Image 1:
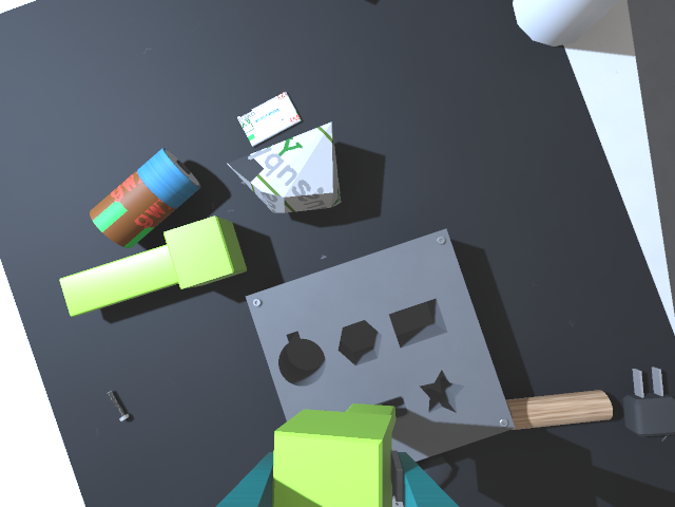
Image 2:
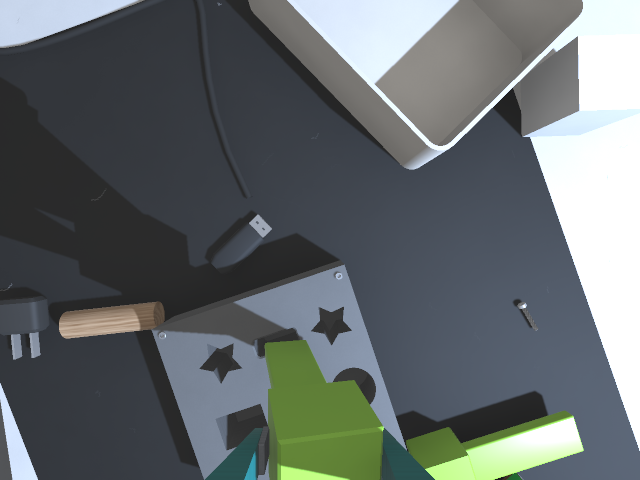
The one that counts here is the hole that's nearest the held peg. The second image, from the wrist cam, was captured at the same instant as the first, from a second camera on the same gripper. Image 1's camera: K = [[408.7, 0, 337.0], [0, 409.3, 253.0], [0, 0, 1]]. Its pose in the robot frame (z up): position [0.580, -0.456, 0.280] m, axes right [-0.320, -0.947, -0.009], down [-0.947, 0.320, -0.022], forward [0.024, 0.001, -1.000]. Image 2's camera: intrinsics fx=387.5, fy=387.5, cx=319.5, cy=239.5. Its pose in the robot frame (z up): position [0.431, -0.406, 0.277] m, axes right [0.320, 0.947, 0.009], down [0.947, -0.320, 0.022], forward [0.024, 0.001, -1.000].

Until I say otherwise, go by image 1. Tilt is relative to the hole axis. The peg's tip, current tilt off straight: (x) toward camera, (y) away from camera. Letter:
y

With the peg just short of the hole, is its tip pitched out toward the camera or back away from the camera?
Back away from the camera

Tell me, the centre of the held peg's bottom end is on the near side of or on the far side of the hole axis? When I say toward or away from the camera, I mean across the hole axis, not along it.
Near side

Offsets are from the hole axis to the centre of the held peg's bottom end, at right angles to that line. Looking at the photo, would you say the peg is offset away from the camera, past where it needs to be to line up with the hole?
No

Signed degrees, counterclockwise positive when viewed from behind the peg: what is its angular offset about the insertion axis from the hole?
-19

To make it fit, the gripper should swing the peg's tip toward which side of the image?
Left

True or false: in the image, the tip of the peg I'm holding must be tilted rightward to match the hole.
False
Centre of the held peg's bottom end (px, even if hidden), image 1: (373, 412)
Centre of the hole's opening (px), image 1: (383, 413)
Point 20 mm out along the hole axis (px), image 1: (387, 426)
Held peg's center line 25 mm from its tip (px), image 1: (366, 424)
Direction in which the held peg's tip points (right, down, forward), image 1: [0.22, 0.14, 0.97]
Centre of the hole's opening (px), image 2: (276, 342)
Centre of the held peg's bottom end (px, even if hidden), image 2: (285, 348)
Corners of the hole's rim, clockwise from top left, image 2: (252, 341), (294, 327), (299, 344), (257, 358)
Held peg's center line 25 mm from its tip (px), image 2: (292, 366)
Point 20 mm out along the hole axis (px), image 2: (272, 353)
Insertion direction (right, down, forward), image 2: [-0.01, -0.02, 1.00]
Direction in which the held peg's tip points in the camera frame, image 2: [-0.22, -0.14, 0.97]
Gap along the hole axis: 4.4 mm
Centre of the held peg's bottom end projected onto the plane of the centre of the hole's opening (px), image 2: (286, 345)
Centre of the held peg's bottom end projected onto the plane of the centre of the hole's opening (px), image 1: (372, 410)
